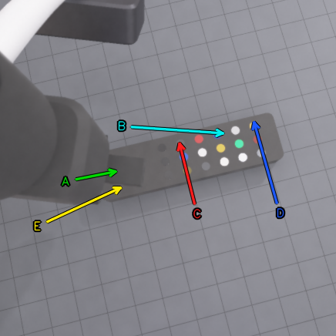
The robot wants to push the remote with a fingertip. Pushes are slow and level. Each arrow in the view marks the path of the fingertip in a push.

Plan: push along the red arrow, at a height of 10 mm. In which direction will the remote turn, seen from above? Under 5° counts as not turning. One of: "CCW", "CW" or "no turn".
CW
